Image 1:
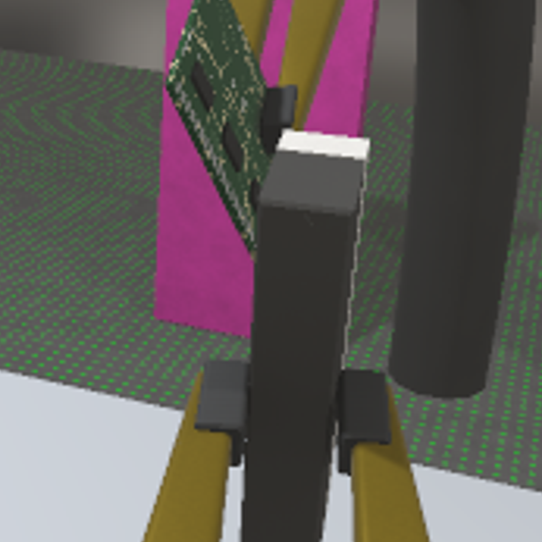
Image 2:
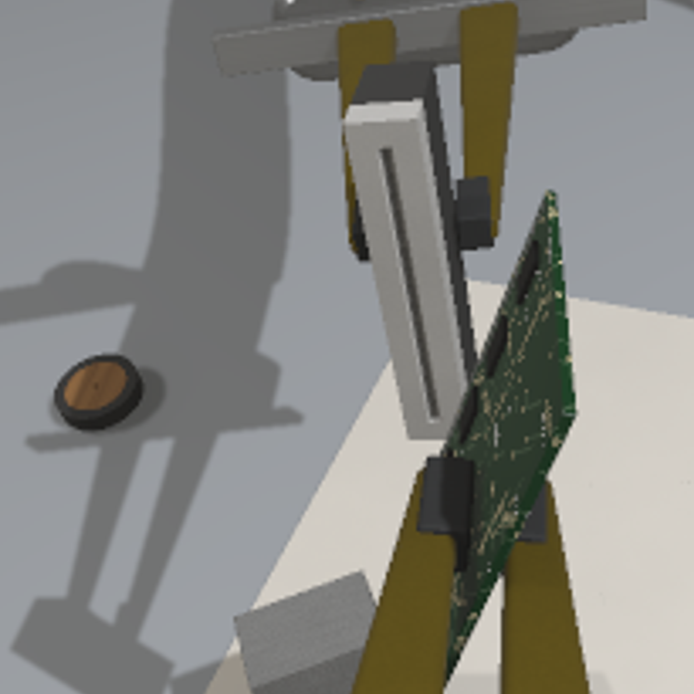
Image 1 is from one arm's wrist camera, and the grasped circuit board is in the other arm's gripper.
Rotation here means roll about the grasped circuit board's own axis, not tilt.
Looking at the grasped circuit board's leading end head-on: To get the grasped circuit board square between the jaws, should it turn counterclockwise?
no
